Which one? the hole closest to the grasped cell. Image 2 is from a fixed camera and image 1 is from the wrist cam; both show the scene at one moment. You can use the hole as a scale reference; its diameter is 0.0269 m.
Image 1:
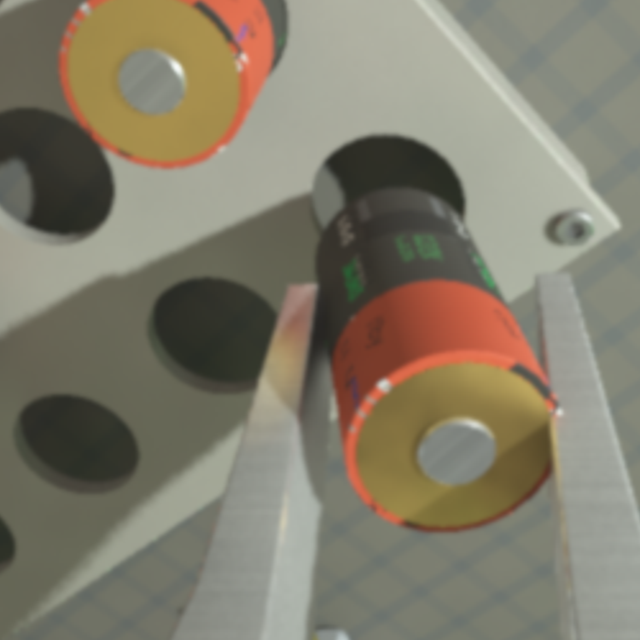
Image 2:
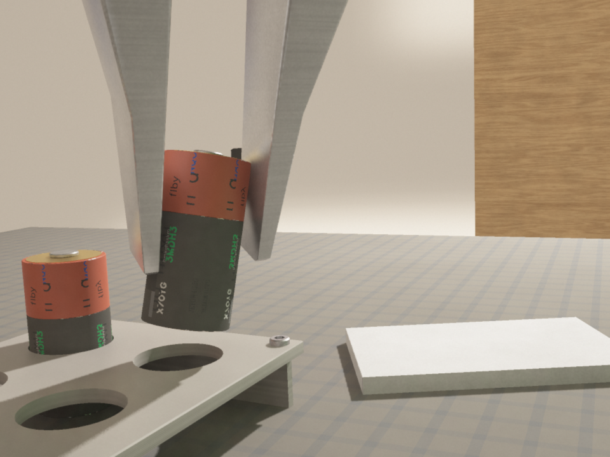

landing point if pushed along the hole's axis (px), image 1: [397, 229]
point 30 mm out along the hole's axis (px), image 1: [371, 300]

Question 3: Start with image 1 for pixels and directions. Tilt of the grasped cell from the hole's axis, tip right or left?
left

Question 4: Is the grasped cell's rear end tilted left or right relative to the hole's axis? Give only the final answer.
right
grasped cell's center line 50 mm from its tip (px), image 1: [455, 448]
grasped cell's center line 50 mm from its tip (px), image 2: [207, 156]
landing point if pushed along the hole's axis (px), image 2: [187, 359]

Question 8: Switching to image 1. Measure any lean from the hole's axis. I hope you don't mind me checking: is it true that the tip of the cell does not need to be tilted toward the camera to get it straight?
No

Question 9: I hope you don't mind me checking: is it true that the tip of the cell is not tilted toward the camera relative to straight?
Yes
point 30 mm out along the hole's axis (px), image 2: [172, 258]
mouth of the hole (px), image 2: [178, 356]
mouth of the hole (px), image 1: [386, 206]

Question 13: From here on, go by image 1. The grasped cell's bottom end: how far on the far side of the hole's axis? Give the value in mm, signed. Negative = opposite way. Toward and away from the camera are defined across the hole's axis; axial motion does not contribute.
4.1
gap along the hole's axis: 10.8 mm
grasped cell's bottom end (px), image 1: [393, 260]
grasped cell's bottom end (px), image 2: [185, 324]

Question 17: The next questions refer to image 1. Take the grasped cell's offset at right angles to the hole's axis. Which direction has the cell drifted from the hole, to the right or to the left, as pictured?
It has drifted to the right.

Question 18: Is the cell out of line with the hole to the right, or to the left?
right
